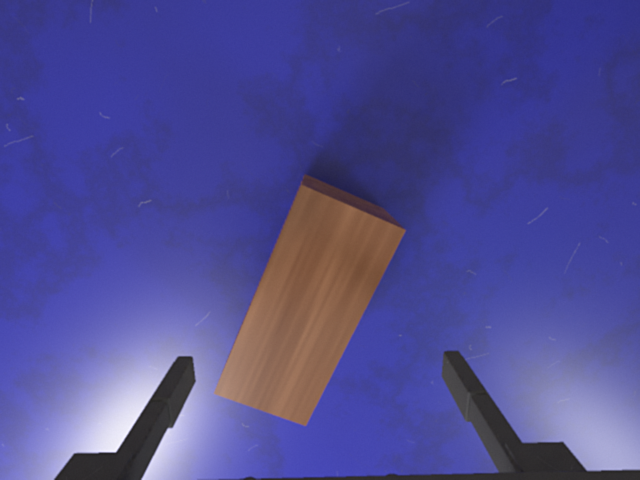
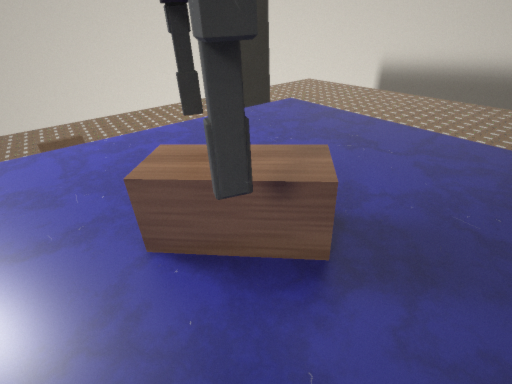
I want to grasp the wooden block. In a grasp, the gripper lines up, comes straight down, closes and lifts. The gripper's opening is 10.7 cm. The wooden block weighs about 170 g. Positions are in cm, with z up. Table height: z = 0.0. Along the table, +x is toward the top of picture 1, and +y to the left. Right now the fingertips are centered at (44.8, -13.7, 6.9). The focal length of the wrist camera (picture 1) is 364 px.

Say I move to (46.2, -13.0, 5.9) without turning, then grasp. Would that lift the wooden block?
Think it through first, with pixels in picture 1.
Open fingertips: (183, 327) and (422, 322)
Their height above the table: 5.9 cm
Way in: clear.
Between the pads: nothing. They close 0.7 cm short of it.
Answer: No.

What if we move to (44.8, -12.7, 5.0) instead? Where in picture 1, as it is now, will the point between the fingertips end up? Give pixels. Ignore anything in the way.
(297, 343)

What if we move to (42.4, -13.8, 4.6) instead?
(322, 379)

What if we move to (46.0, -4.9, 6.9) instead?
(110, 341)

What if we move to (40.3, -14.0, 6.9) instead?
(325, 450)

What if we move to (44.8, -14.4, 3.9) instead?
(333, 330)
